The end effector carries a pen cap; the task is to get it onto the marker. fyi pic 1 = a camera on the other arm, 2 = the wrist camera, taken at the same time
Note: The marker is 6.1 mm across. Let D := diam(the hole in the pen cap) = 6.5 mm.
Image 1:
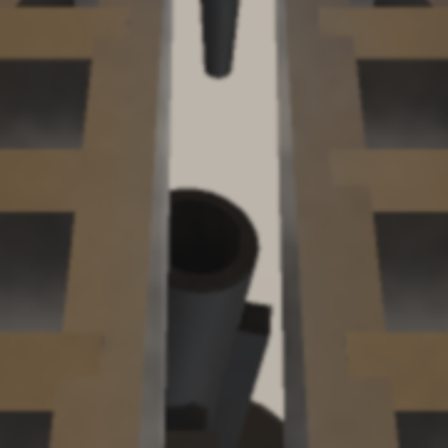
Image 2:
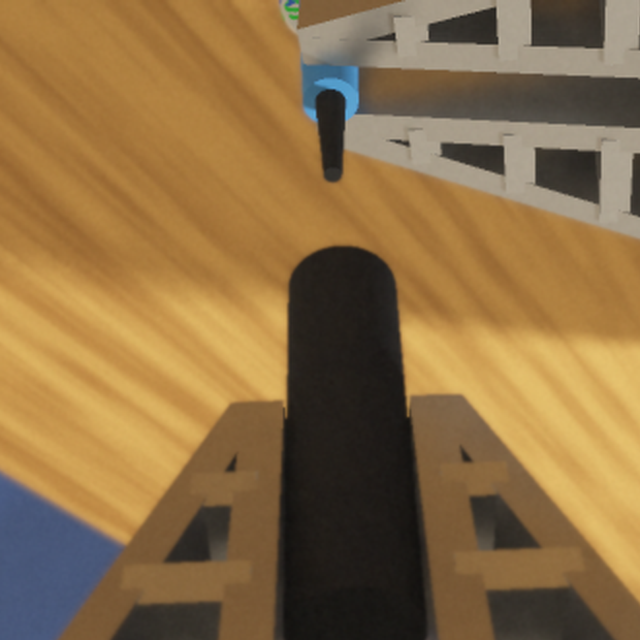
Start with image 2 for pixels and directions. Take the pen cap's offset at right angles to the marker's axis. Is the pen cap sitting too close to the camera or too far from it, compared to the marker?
Too close
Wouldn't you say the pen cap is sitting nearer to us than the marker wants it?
Yes
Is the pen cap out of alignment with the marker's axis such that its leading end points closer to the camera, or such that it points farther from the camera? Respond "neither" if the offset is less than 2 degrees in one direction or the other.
farther
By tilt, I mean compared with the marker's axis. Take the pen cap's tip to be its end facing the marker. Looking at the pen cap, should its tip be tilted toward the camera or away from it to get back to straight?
toward
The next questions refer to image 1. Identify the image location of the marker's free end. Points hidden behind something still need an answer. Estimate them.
[218, 68]
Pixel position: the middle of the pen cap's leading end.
[195, 236]
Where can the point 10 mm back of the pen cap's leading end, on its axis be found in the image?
[174, 323]
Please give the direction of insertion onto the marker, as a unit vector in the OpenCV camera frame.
[0.02, -0.78, -0.62]
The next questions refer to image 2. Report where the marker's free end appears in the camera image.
[332, 175]
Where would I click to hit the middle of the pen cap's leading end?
[342, 288]
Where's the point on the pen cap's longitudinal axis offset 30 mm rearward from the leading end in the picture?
[352, 559]
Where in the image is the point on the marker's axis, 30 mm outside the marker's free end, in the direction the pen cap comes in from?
[341, 429]
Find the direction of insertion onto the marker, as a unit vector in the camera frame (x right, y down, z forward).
[-0.04, -0.80, 0.60]
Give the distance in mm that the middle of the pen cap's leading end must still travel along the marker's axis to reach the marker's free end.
16 mm
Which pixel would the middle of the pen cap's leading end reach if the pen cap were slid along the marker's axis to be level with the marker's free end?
[337, 163]
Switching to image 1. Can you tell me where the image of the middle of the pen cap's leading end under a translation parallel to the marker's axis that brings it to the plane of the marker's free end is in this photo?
[198, 75]
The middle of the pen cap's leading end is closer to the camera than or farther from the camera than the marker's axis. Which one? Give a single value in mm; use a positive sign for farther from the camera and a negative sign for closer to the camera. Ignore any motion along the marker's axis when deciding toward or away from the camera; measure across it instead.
-1
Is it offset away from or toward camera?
Toward
